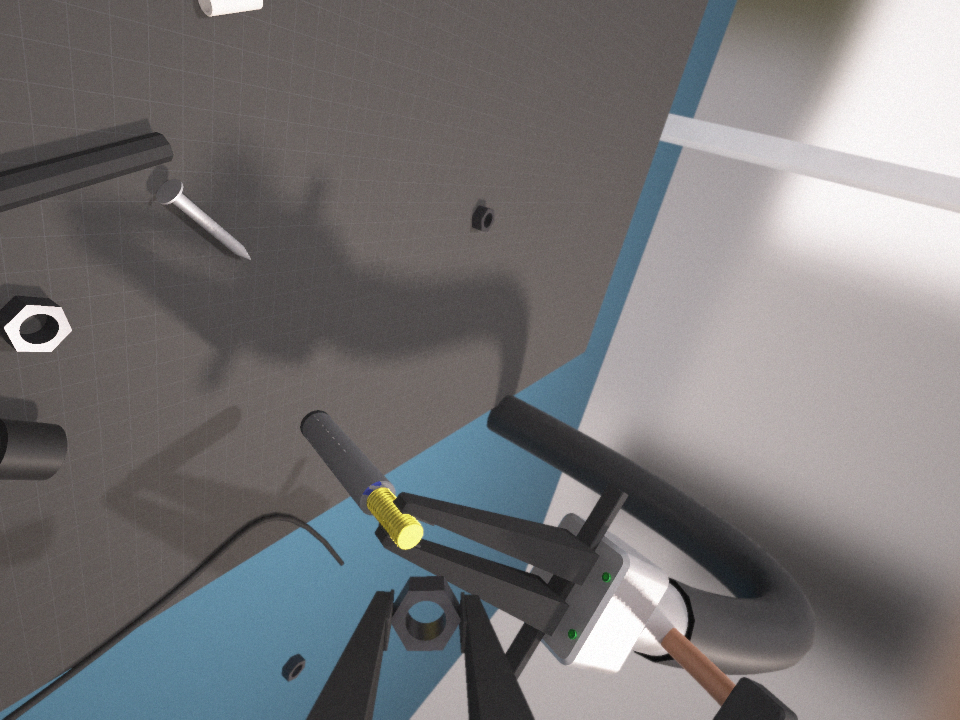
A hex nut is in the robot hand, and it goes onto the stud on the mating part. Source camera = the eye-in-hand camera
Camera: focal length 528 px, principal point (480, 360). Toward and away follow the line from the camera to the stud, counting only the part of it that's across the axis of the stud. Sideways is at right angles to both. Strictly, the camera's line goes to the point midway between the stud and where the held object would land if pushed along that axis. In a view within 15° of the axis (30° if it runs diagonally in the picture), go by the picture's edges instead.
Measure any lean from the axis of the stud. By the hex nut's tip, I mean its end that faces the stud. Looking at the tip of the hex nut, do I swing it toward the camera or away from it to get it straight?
Toward
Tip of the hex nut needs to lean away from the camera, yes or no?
No
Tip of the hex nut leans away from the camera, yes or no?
Yes
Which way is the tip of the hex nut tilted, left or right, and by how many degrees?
Right, 17 degrees
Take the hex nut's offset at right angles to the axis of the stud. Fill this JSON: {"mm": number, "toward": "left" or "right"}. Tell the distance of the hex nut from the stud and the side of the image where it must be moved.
{"mm": 10.1, "toward": "right"}
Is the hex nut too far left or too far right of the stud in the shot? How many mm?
Left, 10.1 mm
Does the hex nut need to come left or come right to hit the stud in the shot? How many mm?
Right, 10.1 mm
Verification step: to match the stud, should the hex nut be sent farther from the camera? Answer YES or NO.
YES
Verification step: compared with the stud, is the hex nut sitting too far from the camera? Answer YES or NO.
NO
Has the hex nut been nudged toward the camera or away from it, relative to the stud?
Toward it
